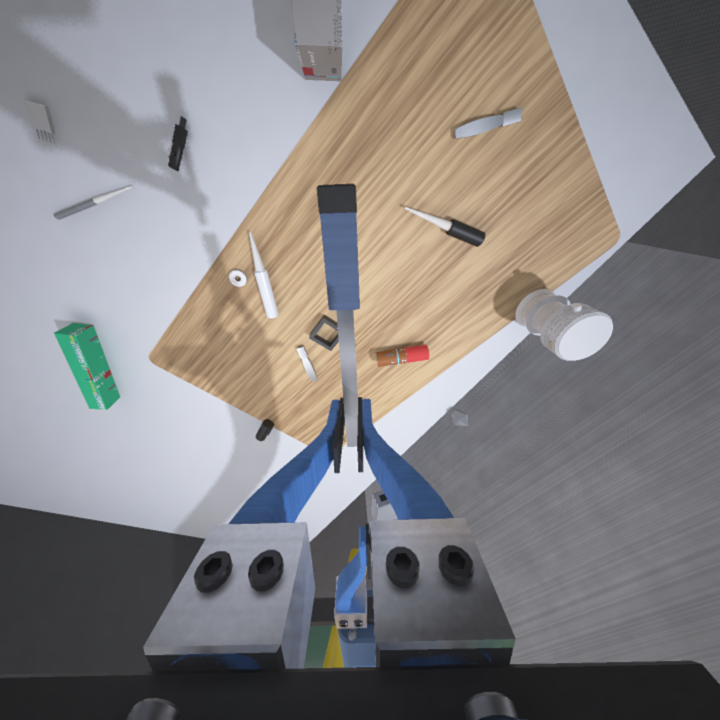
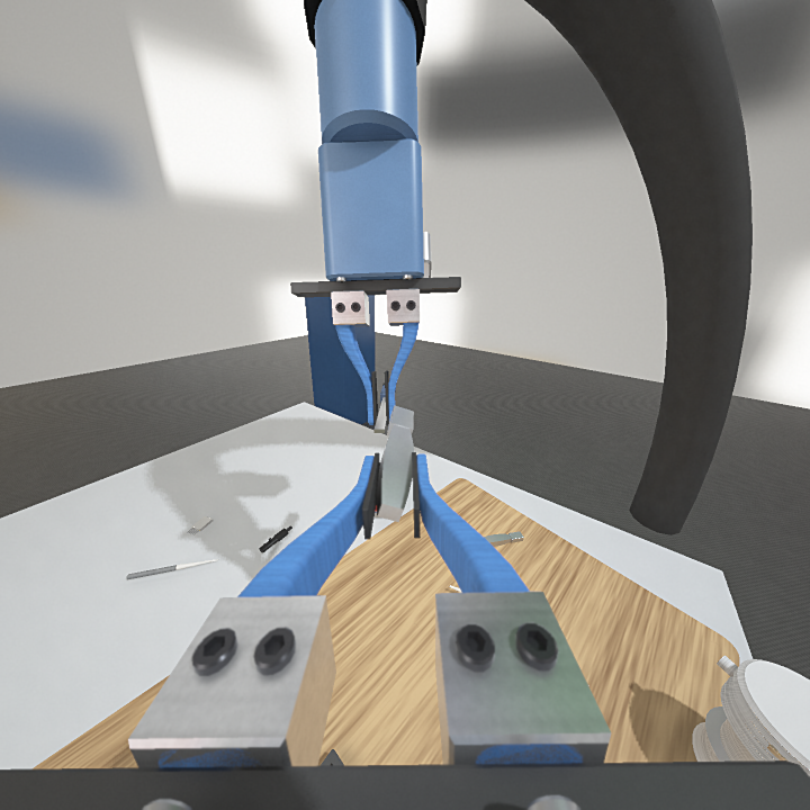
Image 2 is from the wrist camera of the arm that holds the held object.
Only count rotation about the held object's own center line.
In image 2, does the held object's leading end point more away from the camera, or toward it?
away
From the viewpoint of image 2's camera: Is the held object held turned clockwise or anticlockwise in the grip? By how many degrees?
clockwise, 19°
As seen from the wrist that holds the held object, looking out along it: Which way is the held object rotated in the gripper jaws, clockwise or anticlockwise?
clockwise
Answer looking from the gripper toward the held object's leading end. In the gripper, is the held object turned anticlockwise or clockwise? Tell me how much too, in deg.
clockwise, 19°
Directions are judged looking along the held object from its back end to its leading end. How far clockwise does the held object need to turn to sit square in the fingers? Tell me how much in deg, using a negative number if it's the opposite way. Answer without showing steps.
-19
